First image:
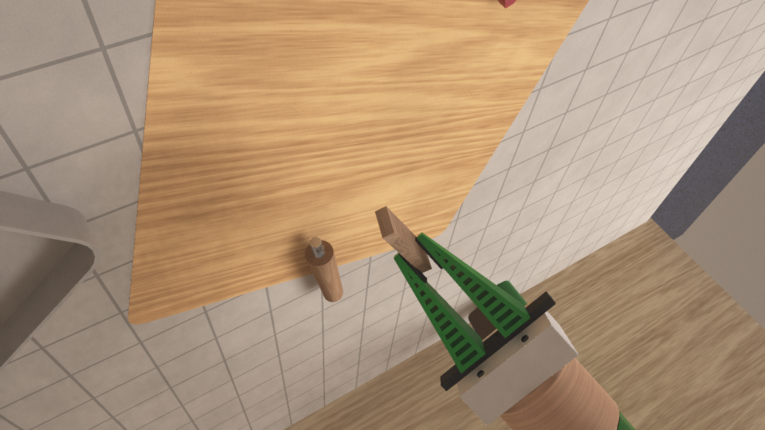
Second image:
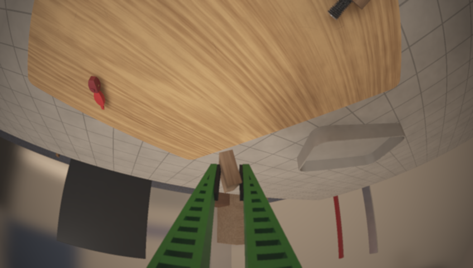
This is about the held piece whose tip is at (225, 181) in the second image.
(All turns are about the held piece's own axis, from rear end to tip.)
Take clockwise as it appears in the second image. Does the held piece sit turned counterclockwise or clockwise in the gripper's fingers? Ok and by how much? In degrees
15.7° counterclockwise
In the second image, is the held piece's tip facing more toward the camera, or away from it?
Away
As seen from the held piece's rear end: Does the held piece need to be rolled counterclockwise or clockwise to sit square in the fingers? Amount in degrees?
15.7° clockwise
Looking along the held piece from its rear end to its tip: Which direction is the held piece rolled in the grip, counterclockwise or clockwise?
Counterclockwise
